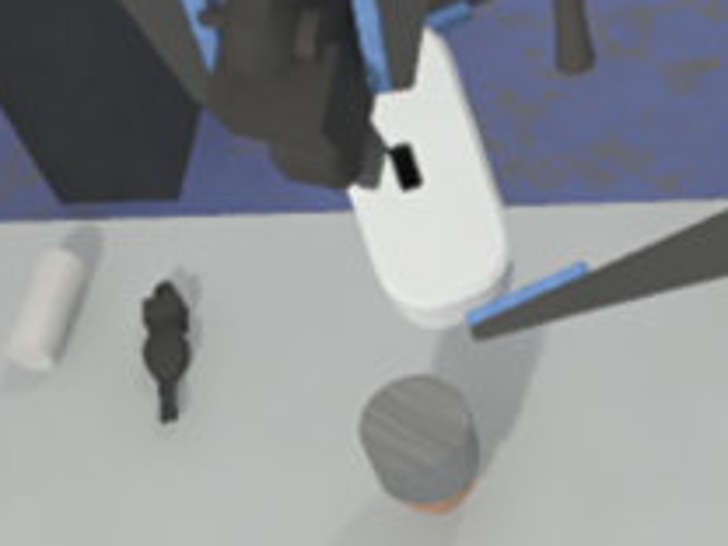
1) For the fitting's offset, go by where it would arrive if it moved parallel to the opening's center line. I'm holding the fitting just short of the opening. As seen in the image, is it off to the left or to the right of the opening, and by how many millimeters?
To the left, 1.9 mm

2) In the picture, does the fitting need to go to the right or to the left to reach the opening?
It needs to go to the right.

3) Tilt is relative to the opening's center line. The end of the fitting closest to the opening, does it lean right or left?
It leans right.

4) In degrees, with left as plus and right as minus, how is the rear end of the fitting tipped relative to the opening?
+3°

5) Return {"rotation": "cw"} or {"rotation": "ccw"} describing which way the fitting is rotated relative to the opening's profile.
{"rotation": "cw"}

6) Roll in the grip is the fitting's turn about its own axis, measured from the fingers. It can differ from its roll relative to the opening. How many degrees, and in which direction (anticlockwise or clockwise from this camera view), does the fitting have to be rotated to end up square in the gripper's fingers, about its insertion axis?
16°, anticlockwise

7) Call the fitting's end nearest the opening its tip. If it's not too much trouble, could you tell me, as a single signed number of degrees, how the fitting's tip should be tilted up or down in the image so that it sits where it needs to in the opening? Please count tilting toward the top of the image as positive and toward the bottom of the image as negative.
-2°

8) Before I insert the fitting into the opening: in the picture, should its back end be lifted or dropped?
Lifted

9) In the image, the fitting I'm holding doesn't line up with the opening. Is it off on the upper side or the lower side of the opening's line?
lower
